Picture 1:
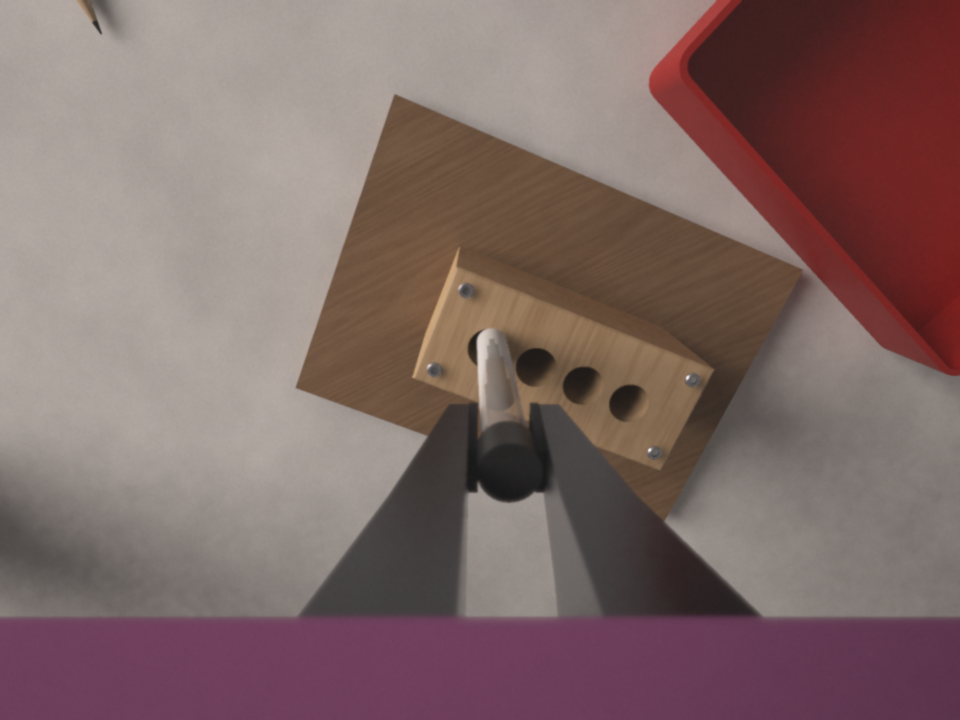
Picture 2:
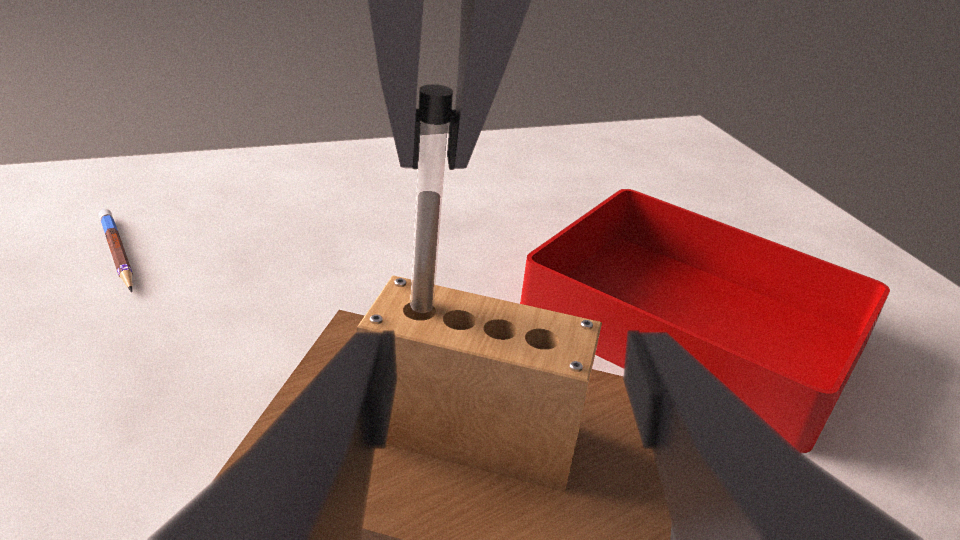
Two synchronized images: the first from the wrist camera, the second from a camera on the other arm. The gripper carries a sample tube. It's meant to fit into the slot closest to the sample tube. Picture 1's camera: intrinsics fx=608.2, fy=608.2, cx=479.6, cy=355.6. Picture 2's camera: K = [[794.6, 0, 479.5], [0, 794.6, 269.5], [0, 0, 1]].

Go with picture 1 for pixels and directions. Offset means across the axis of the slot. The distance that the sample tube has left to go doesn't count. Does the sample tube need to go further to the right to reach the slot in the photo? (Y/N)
N
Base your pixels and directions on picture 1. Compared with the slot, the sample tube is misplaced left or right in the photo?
Right
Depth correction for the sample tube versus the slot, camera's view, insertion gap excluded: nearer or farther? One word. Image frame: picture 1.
farther
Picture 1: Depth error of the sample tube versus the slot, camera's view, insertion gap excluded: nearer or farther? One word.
nearer
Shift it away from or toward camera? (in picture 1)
Away
